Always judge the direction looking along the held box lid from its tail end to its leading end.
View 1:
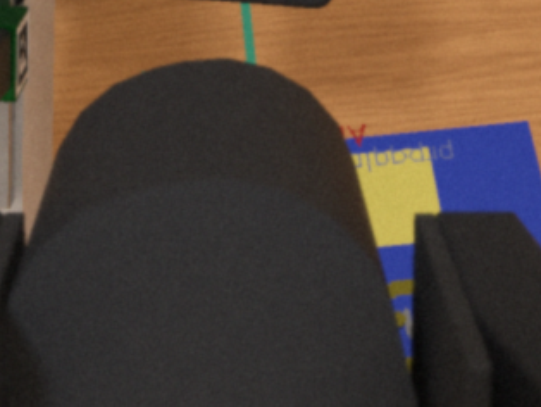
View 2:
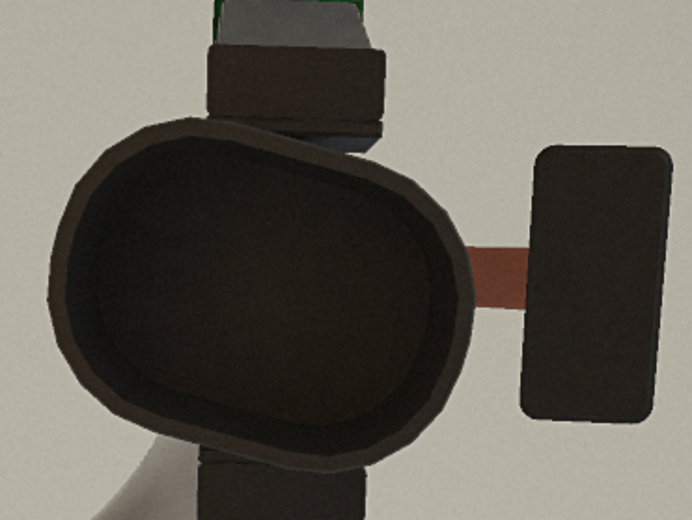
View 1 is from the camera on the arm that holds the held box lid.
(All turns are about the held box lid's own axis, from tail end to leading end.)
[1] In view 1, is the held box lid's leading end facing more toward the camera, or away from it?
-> away
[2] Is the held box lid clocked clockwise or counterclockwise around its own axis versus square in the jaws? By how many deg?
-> counterclockwise, 14 deg
